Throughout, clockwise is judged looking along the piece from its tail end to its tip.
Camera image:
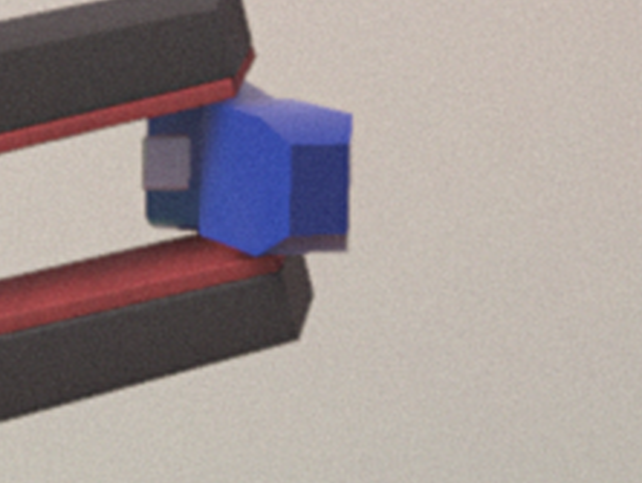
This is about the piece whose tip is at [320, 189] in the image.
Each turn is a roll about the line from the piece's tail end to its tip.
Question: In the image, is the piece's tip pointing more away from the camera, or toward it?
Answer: toward
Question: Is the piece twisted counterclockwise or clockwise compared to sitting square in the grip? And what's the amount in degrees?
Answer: 15.5° counterclockwise
